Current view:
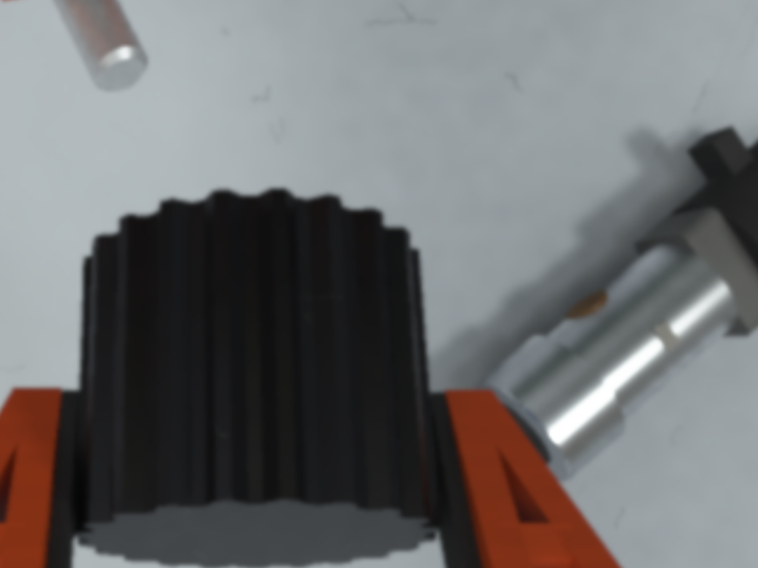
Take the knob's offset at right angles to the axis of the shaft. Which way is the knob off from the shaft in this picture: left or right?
right
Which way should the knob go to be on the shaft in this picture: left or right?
left
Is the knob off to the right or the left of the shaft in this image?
The right
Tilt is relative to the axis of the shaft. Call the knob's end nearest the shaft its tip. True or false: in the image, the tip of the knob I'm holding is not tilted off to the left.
True
